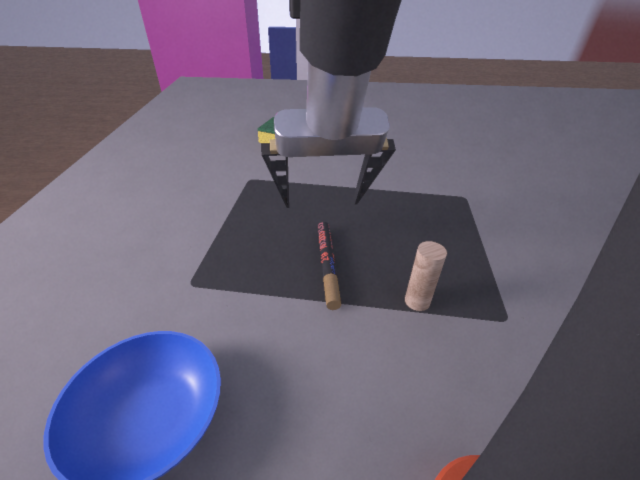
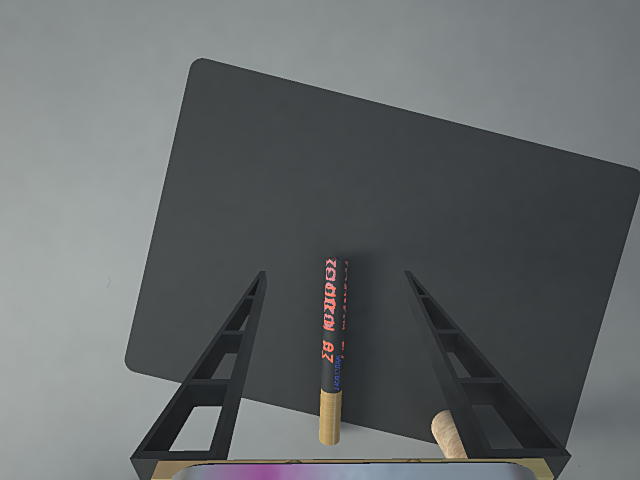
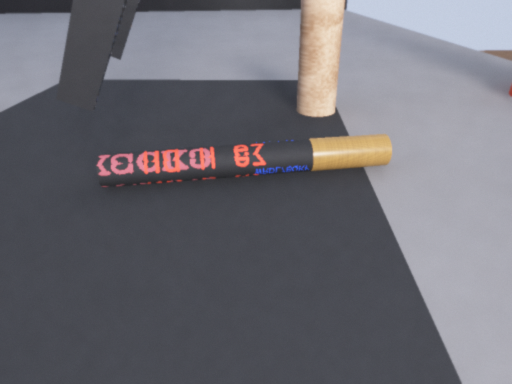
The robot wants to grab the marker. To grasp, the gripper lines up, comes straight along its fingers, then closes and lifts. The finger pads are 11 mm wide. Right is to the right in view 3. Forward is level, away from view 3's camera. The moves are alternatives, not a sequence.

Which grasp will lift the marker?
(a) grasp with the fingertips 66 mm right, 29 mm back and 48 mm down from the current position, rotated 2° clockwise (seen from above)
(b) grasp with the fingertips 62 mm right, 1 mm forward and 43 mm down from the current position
(b)

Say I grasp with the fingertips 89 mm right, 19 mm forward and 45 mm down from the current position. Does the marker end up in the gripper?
Yes.

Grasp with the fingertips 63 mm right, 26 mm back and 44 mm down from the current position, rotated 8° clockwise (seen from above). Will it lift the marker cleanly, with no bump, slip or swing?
No.

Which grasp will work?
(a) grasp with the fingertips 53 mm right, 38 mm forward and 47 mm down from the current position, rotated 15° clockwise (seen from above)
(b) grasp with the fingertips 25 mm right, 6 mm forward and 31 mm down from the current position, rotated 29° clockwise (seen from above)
(a)

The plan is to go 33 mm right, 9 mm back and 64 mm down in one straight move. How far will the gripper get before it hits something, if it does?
About 58 mm

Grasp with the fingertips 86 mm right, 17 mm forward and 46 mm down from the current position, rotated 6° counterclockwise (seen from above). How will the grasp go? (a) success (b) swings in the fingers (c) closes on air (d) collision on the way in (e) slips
a

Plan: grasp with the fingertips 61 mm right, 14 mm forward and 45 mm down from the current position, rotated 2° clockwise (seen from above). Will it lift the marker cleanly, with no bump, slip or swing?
Yes.

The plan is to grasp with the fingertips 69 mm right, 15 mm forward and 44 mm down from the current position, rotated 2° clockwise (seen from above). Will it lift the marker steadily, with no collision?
Yes.
